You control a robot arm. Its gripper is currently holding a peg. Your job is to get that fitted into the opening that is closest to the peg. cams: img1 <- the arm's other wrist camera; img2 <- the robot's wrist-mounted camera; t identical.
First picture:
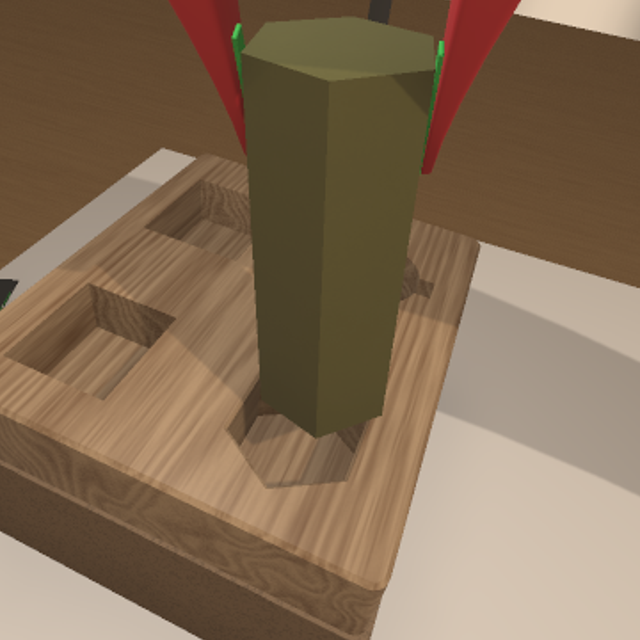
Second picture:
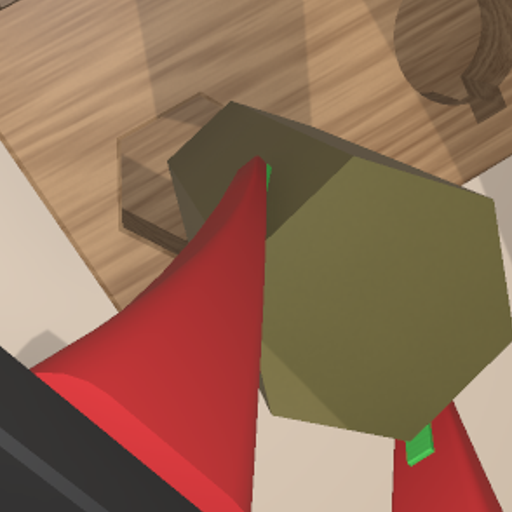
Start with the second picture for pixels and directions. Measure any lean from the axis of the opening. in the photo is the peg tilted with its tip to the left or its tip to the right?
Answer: right
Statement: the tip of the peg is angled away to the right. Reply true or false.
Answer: true
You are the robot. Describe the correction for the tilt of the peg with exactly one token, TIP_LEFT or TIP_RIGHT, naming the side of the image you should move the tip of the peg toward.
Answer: TIP_LEFT
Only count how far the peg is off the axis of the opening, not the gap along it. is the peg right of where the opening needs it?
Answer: yes
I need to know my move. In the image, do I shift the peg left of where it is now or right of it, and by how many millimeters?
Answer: Left of it, 10.3 mm
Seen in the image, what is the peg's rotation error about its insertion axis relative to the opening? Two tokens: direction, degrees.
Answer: anticlockwise 14
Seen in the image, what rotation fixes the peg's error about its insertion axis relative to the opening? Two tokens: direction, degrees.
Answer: clockwise 14
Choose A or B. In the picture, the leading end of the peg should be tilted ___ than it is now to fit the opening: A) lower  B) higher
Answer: B
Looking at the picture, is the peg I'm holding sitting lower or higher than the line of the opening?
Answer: higher
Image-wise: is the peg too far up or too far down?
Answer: Too far up
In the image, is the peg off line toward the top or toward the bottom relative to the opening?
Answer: Toward the top
